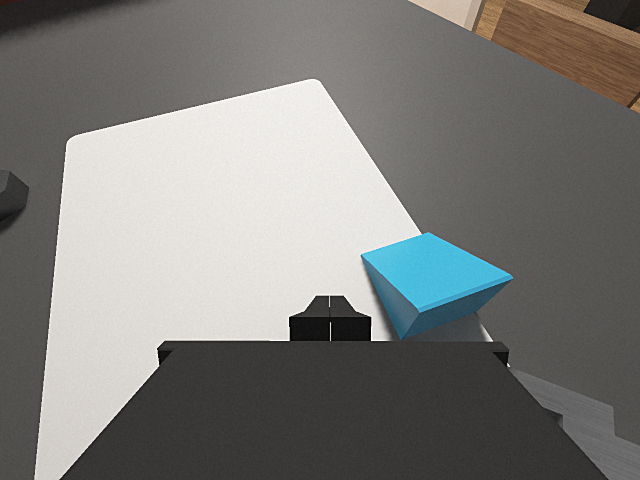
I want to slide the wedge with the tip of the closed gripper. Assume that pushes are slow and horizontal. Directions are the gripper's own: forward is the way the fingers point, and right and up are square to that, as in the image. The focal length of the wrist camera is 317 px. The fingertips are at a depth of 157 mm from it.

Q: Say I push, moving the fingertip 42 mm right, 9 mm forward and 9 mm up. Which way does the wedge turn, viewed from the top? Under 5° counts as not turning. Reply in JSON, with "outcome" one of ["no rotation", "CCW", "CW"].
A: {"outcome": "no rotation"}

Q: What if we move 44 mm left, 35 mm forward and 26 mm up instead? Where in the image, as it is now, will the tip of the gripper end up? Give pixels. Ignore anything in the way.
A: (255, 245)

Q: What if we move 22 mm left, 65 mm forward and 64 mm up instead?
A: (295, 177)

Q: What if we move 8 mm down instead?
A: (330, 327)

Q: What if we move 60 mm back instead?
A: (330, 394)

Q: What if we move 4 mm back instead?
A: (330, 314)
